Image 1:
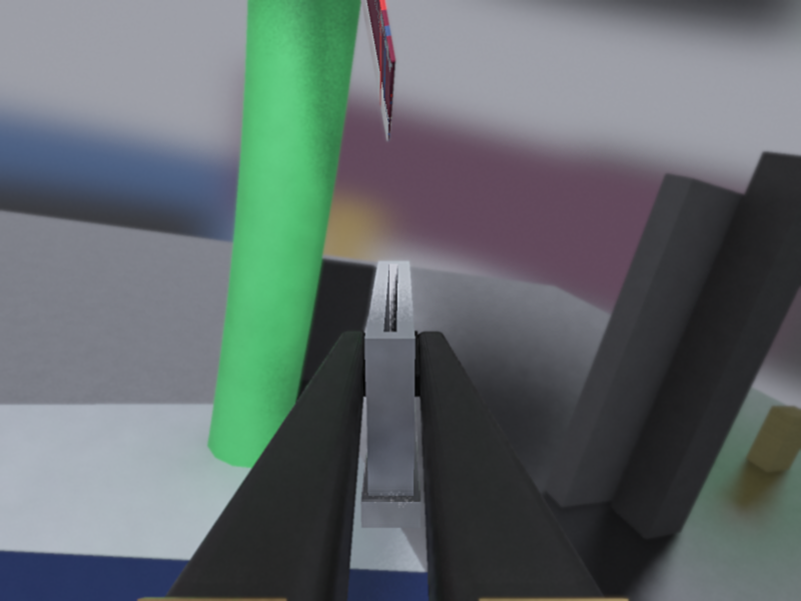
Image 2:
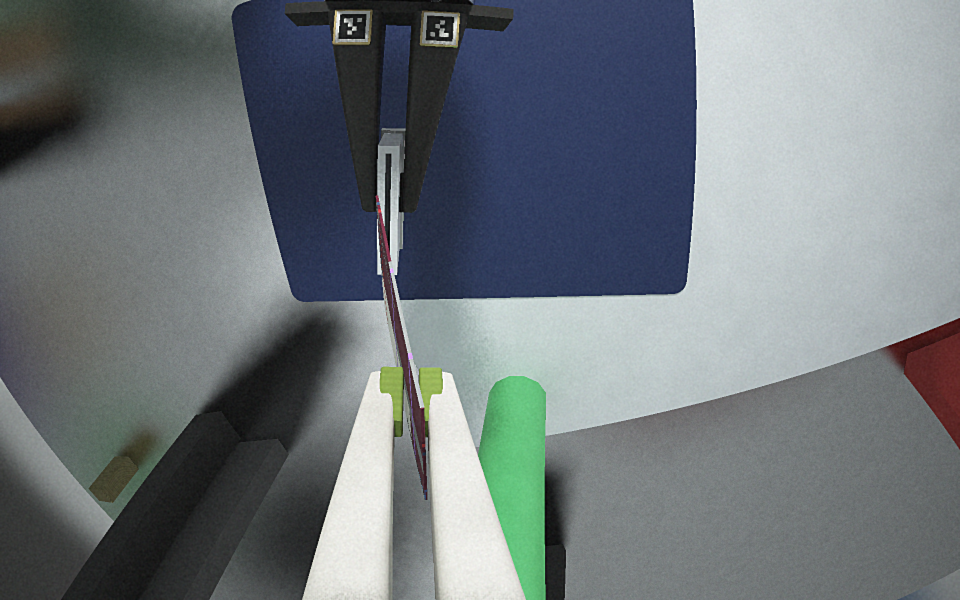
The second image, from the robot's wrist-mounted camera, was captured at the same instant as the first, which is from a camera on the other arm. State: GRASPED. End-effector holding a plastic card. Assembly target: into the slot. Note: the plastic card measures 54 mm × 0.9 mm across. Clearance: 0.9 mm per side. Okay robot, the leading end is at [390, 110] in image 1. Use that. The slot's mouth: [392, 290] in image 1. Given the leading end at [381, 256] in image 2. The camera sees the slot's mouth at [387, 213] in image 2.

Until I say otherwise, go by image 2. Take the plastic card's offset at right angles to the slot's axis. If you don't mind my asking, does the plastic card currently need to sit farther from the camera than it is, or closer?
closer
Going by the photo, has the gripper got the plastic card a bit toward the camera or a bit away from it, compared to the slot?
A bit away from the camera, 3 mm.
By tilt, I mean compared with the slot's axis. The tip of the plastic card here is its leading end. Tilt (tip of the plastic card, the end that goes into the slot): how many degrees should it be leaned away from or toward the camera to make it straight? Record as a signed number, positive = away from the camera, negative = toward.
13°
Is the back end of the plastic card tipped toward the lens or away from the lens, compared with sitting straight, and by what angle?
Away from the lens, 13°
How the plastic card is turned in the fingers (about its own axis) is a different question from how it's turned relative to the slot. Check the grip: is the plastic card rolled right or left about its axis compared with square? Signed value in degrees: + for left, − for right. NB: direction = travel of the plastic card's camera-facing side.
2
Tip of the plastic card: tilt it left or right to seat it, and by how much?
Right by 13°
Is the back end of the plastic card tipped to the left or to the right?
right
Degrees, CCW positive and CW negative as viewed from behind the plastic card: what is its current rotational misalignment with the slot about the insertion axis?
4°
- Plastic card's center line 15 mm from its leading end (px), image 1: [378, 44]
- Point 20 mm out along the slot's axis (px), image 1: [391, 209]
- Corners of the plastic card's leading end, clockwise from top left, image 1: [391, 65], [396, 64], [390, 140], [387, 140]
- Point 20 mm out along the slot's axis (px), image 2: [384, 228]
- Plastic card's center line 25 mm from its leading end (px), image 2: [389, 301]
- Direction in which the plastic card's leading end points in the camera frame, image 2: [-0.25, -0.68, 0.69]
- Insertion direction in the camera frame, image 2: [-0.09, -0.48, 0.87]
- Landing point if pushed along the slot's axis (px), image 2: [387, 219]
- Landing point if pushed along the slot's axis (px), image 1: [391, 287]
